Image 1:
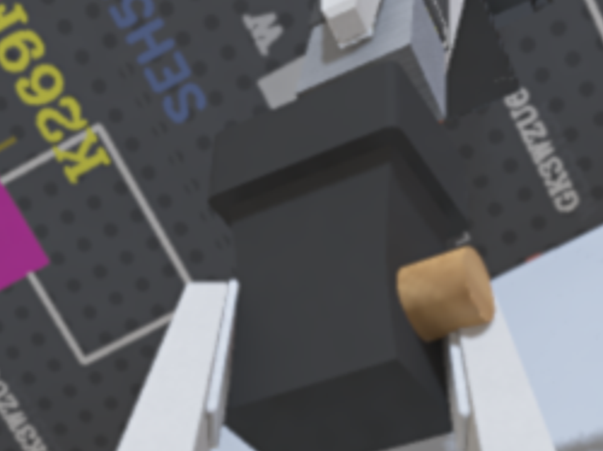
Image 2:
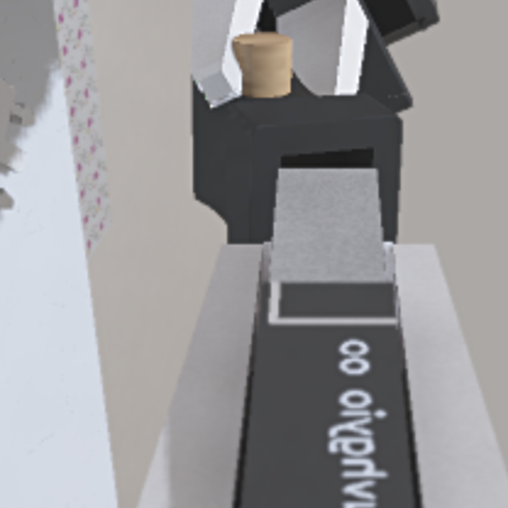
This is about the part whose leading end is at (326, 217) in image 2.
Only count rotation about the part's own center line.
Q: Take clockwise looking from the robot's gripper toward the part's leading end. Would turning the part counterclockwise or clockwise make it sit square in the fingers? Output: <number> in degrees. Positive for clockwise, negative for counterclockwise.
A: 30
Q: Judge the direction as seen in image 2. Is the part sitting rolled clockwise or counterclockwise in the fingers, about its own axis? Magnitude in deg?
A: 30° clockwise
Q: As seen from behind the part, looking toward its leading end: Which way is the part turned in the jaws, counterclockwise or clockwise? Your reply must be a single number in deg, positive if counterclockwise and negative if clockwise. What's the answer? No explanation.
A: 30
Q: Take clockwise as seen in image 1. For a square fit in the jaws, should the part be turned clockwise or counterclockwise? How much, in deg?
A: 30° clockwise
